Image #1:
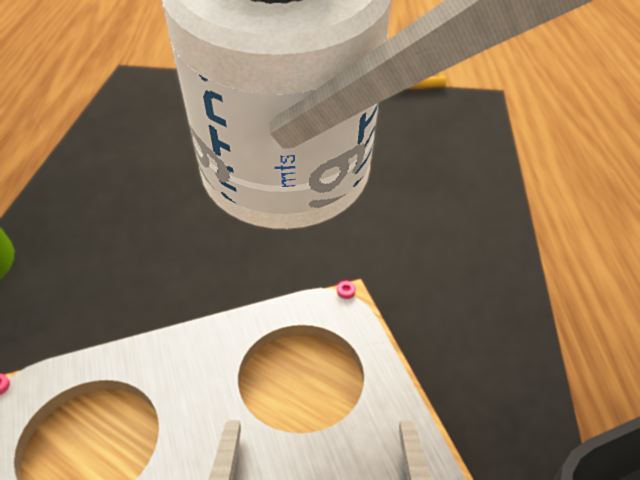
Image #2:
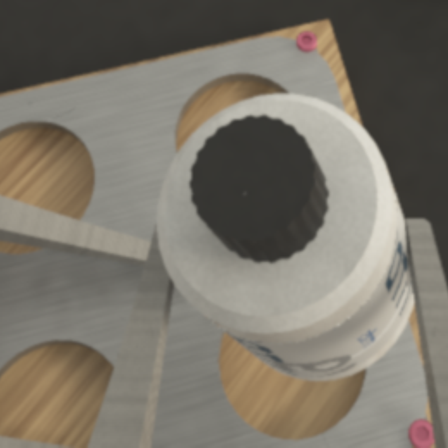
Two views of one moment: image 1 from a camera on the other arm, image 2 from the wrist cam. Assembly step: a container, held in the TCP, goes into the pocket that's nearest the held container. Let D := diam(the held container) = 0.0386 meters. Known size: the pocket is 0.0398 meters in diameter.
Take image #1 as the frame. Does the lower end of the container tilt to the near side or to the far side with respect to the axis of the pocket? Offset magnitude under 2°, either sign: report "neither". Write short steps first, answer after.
Lower end at (285, 166)
30 mm back along its center line: (281, 59)
If it were straight, that would be at (281, 42)
The difference has a component of 14.1 px to the near side
At about 2.37 px/mm, that's 14.1 / 2.37 = 5.9 mm
Its back end leans asin(5.9 / 30) = 11° that way, so its lower end points to the far side
So: far side

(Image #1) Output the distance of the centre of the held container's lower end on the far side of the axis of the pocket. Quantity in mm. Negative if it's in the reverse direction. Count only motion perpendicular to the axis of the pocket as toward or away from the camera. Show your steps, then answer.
Lower end at (285, 166), pocket at (301, 374)
Gap along the axis ≈ 76.8 mm
Pushed straight in, it lands at (292, 360)
Its miss has a component of 15.0 px to the far side
Scale that way ≈ 2.66 px/mm
Offset = 15.0 / 2.66 = 5.6 mm
So: 5.6
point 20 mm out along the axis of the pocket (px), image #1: (300, 335)
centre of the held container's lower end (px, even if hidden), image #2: (321, 277)
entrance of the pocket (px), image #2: (292, 355)
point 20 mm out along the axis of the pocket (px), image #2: (292, 341)
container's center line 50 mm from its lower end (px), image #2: (266, 196)
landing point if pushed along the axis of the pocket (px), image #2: (314, 346)

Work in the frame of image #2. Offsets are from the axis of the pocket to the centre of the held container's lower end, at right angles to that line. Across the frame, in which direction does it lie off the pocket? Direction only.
right

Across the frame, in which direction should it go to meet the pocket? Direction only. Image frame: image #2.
left
